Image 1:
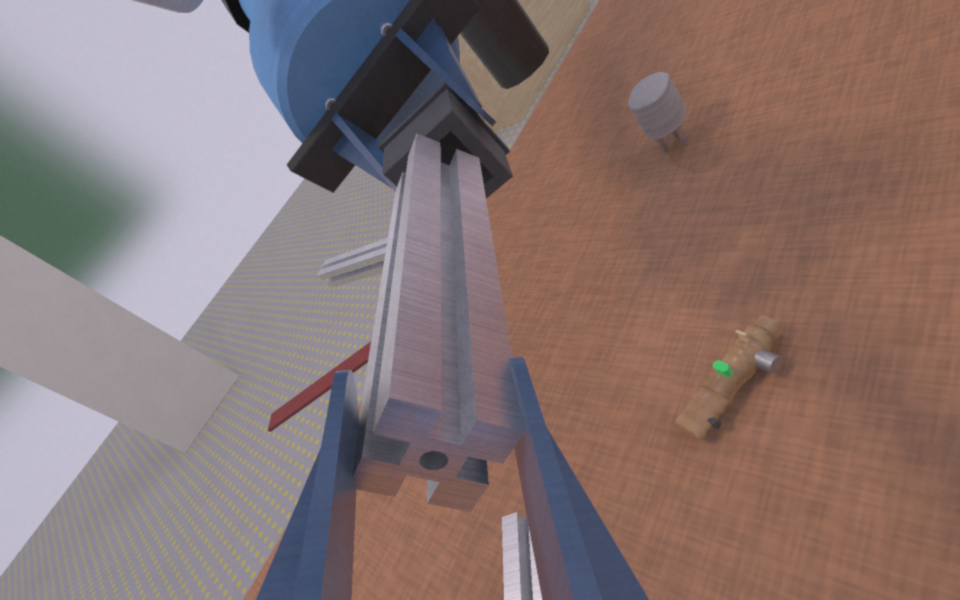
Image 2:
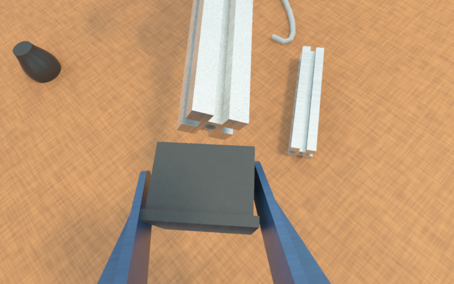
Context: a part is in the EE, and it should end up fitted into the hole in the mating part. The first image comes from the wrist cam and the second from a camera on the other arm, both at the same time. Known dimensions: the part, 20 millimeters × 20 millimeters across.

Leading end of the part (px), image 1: [436, 175]
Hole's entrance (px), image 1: [448, 175]
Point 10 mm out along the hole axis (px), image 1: [450, 189]
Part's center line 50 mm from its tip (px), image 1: [435, 258]
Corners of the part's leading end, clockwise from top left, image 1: [416, 133], [479, 158], [454, 213], [395, 192]
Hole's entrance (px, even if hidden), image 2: [209, 159]
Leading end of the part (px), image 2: [210, 127]
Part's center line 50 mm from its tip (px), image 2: [219, 16]
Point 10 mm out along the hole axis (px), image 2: [212, 134]
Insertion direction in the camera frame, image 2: [-0.06, 0.92, -0.39]
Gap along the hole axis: 10.0 mm
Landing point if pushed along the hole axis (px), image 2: [208, 153]
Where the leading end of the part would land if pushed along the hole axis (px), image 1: [435, 161]
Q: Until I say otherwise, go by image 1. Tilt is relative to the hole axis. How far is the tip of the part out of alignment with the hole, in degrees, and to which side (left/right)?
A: 2 degrees, right
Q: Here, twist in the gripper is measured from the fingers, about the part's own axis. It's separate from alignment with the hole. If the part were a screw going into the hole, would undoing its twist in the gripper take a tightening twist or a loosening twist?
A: It would take a loosening twist of 23 degrees.
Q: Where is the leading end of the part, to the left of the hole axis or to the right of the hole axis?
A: Left
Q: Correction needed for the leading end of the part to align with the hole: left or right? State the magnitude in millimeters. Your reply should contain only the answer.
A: Right, 3.9 mm
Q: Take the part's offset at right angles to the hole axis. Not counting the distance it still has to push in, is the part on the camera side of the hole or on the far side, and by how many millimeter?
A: On the camera side, 5.2 mm.
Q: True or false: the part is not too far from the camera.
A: True
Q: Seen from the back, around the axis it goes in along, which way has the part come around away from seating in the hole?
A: Counterclockwise
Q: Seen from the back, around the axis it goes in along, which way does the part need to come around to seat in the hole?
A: Clockwise
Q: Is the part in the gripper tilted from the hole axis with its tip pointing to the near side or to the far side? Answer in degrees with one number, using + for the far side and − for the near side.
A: 3
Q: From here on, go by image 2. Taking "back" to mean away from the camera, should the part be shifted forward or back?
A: back
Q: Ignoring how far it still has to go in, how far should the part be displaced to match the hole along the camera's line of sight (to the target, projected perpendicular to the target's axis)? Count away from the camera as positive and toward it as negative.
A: +6.5 mm
